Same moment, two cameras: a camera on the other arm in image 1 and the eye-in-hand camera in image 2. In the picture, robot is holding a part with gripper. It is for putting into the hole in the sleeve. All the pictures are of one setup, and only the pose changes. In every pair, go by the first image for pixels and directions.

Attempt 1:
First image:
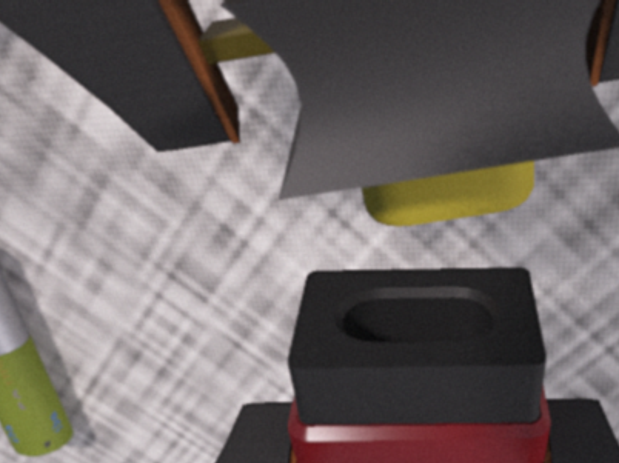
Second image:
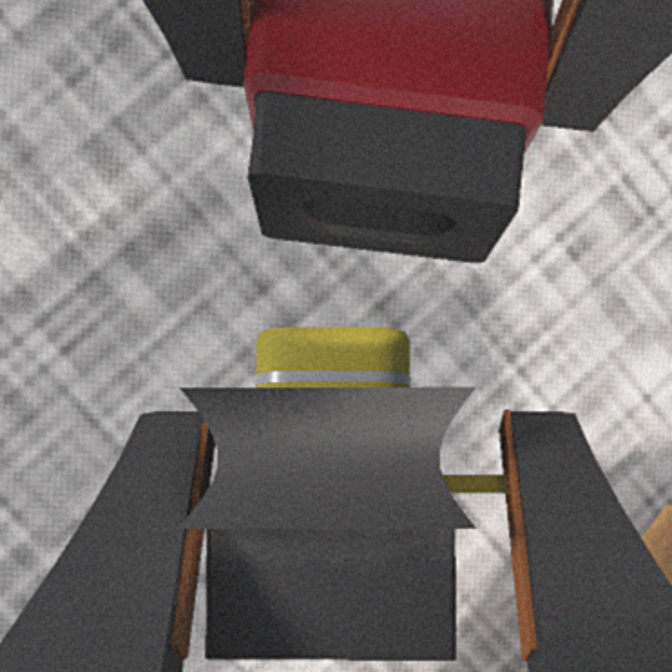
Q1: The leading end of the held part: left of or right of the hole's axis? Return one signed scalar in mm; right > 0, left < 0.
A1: 3.6

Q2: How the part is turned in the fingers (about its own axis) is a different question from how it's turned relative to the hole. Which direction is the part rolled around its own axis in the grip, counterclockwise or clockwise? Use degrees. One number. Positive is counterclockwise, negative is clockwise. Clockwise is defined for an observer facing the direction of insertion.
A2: 0.0

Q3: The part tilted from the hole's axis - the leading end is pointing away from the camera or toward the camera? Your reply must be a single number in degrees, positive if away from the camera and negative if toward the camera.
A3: -1.2

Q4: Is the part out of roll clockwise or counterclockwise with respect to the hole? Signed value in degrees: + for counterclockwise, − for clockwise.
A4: 3.3

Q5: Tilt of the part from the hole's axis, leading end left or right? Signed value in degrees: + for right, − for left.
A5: 6.3

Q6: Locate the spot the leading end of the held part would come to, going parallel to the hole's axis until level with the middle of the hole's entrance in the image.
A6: (448, 308)

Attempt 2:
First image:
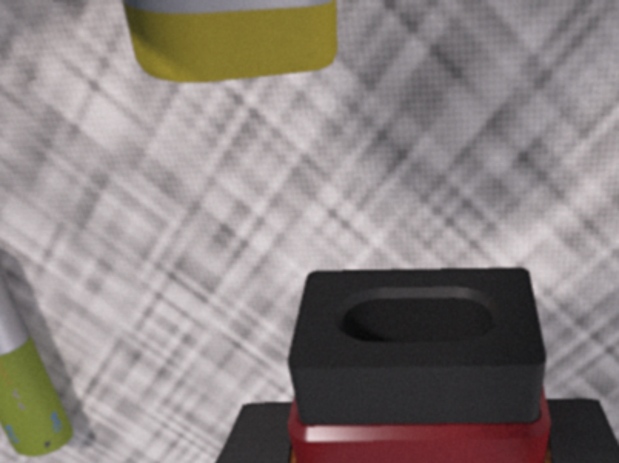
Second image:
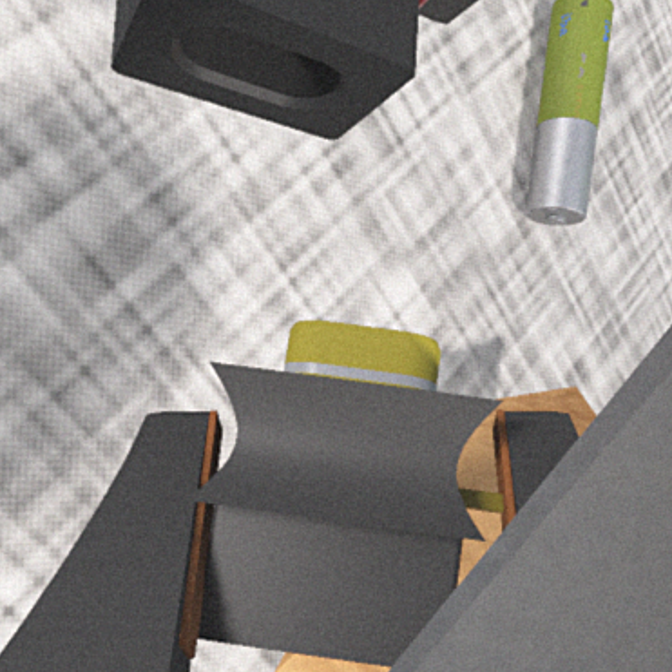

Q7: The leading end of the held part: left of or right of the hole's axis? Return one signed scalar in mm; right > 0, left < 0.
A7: -14.1

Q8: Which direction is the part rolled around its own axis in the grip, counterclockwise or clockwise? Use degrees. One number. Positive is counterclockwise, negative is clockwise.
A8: -0.2

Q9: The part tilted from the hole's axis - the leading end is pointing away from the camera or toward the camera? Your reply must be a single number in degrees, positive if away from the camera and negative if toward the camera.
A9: -0.1

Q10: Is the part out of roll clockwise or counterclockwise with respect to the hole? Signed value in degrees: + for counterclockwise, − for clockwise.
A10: 30.7

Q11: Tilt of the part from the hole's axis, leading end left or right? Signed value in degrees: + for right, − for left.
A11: -5.0

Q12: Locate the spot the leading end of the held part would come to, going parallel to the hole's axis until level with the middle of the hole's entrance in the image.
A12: (292, 316)
